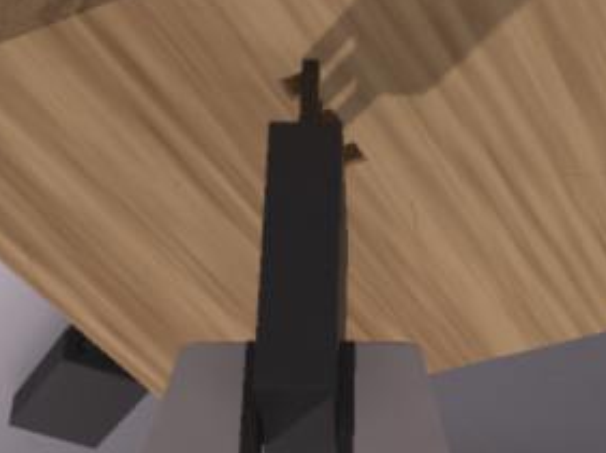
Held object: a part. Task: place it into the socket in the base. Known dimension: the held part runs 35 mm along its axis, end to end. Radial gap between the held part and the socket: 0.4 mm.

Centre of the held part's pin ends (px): (313, 105)
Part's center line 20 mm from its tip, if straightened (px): (306, 284)
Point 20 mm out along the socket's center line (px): (318, 299)
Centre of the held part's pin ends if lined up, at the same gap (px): (324, 122)
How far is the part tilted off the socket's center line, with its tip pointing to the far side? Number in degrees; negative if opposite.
0
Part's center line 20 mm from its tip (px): (306, 284)
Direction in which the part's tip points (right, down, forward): [0.00, -0.86, 0.51]
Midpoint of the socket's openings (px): (324, 121)
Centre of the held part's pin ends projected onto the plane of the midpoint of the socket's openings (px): (313, 104)
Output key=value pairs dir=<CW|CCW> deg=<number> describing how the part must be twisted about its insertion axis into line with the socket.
dir=CCW deg=24
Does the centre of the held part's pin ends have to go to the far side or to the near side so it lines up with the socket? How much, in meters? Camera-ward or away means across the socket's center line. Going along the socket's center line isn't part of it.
0.0022 m to the far side
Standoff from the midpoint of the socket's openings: 0.0002 m
